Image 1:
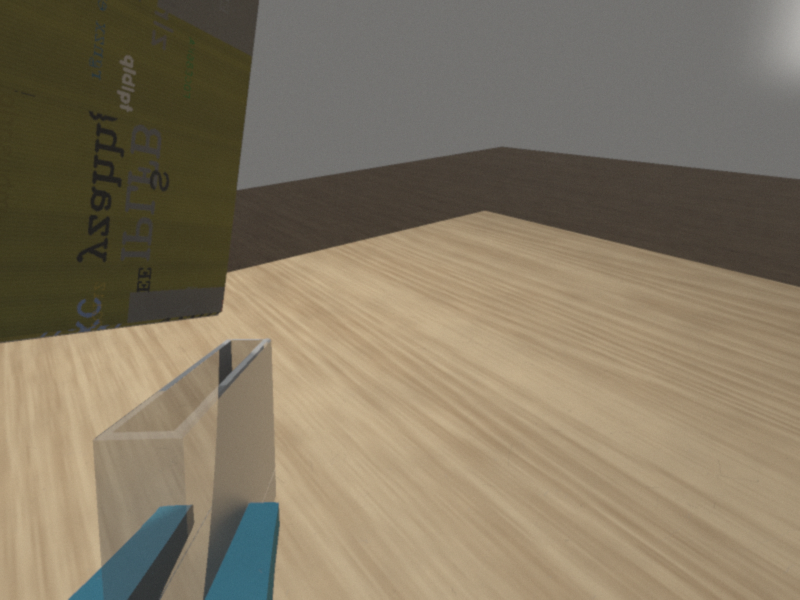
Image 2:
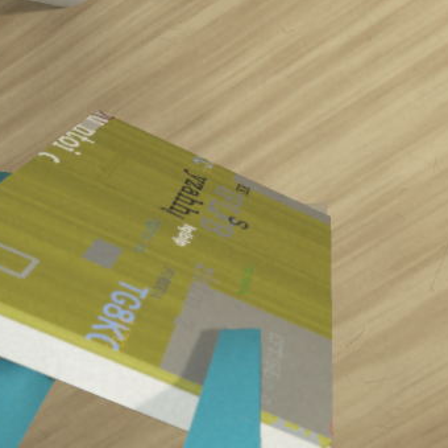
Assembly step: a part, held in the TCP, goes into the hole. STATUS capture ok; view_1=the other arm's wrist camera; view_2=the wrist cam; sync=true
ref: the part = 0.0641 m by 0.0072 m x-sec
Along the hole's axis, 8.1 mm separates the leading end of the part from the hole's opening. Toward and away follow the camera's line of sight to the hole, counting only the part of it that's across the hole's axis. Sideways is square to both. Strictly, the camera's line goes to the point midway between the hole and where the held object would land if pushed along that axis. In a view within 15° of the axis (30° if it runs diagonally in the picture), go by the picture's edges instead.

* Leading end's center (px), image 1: (90, 327)
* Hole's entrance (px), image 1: (211, 371)
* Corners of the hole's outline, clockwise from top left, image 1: (111, 432), (231, 340), (263, 339), (173, 431)
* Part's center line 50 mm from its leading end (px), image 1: (113, 55)
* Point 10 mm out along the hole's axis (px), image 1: (209, 318)
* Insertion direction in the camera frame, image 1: [0.00, 0.99, 0.11]
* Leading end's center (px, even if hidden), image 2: (211, 175)
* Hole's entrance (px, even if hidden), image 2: (202, 259)
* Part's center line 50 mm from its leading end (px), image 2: (169, 260)
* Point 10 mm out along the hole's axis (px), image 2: (196, 270)
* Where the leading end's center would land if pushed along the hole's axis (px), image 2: (215, 170)
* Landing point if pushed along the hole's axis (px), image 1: (92, 369)
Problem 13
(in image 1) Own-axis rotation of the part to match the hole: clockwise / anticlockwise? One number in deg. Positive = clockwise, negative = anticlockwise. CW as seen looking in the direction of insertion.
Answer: -28
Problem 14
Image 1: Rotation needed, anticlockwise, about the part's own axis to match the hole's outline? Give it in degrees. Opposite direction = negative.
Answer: 28
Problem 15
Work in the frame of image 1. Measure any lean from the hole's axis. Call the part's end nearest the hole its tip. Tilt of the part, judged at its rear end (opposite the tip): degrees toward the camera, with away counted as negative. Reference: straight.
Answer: 5°
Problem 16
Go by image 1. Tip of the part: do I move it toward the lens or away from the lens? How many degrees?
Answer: Toward the lens, 5°
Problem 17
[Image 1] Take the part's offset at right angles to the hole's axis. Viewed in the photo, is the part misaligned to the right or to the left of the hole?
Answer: Left
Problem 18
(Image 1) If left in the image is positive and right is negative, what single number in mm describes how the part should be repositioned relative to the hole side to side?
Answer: -20 mm
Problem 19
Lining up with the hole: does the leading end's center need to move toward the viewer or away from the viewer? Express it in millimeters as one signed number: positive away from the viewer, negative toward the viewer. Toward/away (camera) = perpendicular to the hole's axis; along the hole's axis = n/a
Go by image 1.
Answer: -12
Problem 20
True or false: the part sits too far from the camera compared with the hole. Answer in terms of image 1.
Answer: True
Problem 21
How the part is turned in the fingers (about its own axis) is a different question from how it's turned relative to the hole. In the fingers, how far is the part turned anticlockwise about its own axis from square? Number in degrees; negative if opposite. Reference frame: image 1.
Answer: -28
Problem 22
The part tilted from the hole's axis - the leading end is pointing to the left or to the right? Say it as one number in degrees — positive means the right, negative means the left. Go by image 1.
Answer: -8
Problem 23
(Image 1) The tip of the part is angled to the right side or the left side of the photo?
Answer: It is angled to the left side.
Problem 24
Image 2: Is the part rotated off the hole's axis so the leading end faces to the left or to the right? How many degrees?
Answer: Right, 2°
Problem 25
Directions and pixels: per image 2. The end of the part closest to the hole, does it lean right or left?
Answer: It leans right.
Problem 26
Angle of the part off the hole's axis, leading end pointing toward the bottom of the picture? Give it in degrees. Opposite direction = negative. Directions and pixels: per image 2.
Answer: -9
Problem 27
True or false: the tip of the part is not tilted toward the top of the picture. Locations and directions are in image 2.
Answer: False
